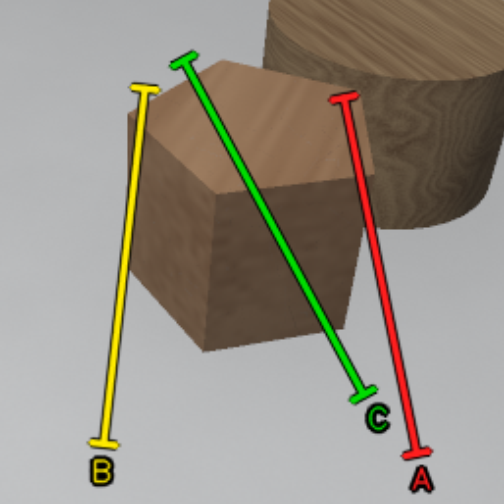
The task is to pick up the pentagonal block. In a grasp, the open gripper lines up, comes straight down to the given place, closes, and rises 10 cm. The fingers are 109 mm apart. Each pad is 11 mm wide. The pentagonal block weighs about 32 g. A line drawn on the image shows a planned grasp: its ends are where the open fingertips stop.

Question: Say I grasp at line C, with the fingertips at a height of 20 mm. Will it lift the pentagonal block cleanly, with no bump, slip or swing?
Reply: Yes
